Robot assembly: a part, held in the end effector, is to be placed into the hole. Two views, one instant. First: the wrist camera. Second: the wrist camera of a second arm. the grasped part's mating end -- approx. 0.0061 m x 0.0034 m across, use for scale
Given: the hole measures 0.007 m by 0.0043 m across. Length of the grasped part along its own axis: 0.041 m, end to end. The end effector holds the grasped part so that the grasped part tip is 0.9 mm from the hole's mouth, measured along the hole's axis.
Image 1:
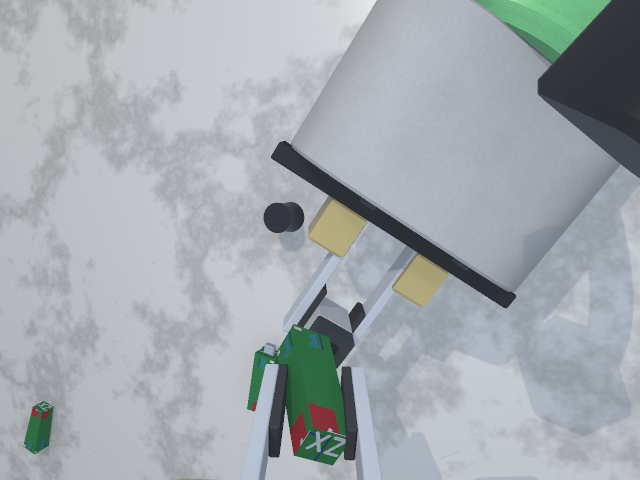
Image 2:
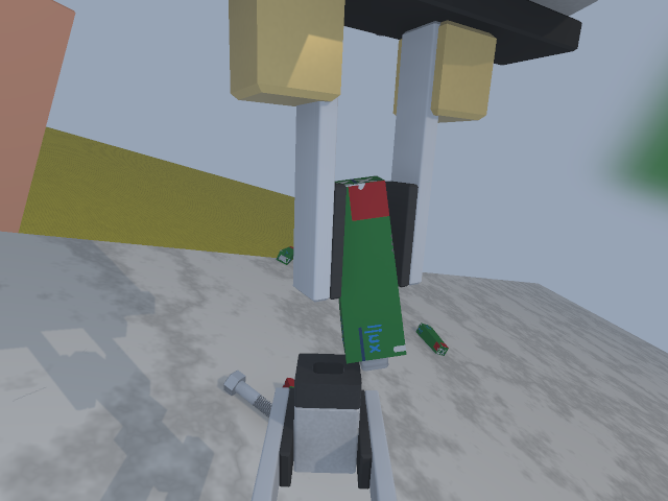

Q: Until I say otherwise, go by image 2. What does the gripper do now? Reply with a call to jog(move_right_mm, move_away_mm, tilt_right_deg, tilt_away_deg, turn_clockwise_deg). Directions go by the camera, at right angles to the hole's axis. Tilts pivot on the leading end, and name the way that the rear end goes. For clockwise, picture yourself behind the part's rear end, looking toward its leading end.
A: jog(-10.1, -1.0, 9, 1, 4)
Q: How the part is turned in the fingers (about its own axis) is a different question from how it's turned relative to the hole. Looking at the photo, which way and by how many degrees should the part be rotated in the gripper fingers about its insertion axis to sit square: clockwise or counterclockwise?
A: counterclockwise, 27°
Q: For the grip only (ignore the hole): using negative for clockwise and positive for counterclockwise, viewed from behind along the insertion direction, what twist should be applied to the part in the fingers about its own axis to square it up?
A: 27°
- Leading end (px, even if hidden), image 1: (301, 334)
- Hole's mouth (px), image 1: (328, 347)
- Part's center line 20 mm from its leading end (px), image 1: (309, 378)
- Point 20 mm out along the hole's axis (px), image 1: (331, 388)
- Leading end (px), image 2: (374, 365)
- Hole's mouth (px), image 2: (328, 368)
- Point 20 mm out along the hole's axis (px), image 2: (331, 284)
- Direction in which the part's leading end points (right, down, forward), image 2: [0.12, 0.95, 0.29]
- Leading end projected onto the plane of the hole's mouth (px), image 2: (374, 369)
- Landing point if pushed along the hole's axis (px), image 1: (301, 332)
